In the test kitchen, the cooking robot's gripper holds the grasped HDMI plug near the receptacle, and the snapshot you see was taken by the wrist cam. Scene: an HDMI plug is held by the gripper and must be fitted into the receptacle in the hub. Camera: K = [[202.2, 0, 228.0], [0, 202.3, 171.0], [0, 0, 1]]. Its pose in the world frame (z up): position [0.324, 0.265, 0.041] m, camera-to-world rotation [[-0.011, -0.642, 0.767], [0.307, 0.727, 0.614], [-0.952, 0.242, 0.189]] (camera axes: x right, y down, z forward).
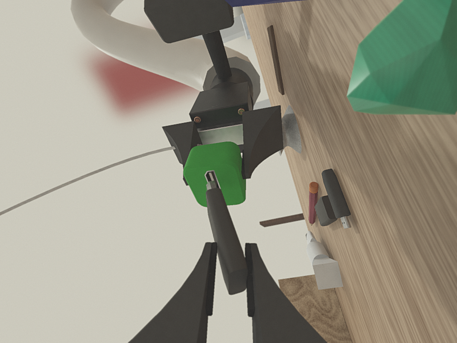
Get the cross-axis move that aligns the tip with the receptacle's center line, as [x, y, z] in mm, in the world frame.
[0.0, -0.2, 0.0]
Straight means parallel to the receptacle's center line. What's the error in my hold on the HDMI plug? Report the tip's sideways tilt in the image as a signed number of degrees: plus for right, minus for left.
-18.2°
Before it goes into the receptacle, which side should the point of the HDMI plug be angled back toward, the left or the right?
It should be angled back toward the right.
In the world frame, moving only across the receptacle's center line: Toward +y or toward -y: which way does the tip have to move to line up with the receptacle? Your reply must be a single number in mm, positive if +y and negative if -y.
-0.2
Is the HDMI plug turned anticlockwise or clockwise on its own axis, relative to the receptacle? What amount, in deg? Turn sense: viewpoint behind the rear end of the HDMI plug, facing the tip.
13.1° clockwise
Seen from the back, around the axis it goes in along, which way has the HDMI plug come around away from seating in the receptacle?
Clockwise
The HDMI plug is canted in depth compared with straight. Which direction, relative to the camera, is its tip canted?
Away from the camera
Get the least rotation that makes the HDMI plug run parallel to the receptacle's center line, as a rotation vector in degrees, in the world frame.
[0, 20, 1]
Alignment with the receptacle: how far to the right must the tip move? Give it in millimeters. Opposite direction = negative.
-0.1
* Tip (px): (210, 190)
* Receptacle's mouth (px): (212, 181)
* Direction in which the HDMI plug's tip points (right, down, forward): [-0.26, -0.58, 0.77]
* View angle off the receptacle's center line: 45.2°
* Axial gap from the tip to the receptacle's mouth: 7.3 mm
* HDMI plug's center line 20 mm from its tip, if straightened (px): (204, 221)
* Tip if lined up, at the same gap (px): (210, 190)
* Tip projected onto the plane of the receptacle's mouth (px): (212, 181)
